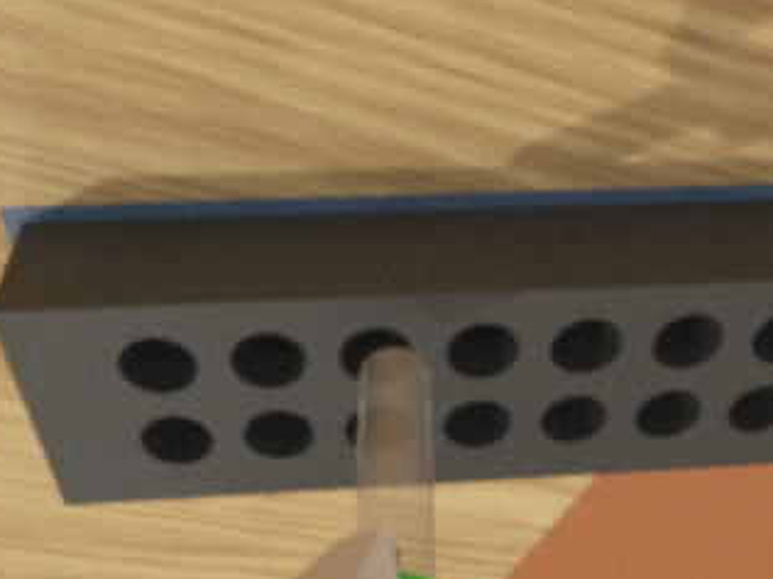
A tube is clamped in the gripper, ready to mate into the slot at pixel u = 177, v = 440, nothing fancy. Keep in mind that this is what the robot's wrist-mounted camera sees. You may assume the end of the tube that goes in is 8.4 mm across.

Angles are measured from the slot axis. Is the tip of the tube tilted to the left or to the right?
The tip is tilted to the right.
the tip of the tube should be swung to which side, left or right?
left
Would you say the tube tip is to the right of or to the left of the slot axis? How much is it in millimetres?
28.3 mm right
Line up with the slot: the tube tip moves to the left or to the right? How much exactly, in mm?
28.3 mm left
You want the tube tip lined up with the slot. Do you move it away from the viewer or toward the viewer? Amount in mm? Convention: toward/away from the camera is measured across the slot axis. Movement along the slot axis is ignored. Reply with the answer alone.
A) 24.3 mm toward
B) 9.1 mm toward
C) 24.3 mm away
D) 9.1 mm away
C
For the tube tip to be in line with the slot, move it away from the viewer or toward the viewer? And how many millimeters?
24.3 mm away
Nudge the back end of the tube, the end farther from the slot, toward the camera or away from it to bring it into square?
Toward the camera
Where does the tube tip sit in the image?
[395, 369]
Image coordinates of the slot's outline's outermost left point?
[139, 439]
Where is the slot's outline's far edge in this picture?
[178, 464]
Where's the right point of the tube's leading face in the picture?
[425, 372]
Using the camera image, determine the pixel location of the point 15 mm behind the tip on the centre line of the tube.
[394, 462]
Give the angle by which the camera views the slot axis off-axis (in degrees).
48
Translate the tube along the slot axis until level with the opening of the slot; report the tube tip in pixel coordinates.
[390, 321]
